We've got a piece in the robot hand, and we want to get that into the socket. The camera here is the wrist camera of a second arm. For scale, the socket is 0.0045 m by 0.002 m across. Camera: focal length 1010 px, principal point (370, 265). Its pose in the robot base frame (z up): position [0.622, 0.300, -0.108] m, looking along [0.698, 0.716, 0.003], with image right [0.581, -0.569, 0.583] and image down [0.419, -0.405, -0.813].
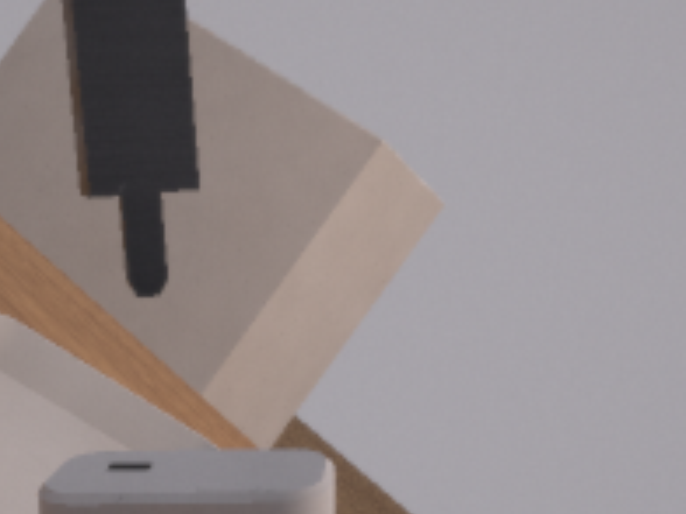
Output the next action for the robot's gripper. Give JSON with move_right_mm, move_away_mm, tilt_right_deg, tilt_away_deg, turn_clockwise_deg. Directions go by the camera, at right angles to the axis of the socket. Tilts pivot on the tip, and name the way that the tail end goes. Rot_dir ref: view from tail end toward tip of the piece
{"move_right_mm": -2.7, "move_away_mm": 0.9, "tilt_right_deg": 2, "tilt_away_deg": 0, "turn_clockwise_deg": 25}
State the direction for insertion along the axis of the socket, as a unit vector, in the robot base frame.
[0.52, -0.31, -0.80]
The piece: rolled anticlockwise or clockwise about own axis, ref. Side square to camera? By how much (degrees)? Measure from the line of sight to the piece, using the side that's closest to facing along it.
Can't tell exactly from this view: somewhere between 21° clockwise and 20° anticlockwise. I'd look again from closer, or from another side.
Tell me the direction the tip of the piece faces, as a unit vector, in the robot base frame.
[0.55, -0.32, -0.77]
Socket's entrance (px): (129, 466)
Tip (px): (148, 296)
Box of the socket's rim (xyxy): [105, 463, 153, 470]
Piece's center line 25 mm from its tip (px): (126, 41)
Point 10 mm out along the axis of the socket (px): (125, 372)
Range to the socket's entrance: 10.9 cm
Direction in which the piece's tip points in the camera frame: [0.05, 0.99, 0.15]
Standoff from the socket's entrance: 17.8 mm
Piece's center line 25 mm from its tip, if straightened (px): (136, 41)
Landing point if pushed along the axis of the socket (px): (156, 467)
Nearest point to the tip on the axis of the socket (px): (121, 296)
